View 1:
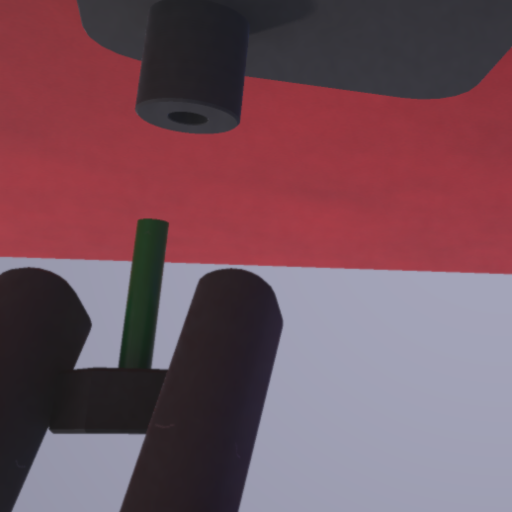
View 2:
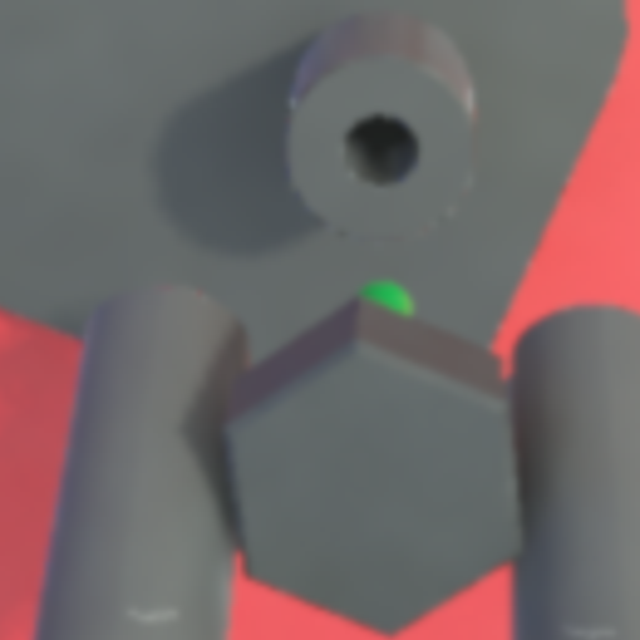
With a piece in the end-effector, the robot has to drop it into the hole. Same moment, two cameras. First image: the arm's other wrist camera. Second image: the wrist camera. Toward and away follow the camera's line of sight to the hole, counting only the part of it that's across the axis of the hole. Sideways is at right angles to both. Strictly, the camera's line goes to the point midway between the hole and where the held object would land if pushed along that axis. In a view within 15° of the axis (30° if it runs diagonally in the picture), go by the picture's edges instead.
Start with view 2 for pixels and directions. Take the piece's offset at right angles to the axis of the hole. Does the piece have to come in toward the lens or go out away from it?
in
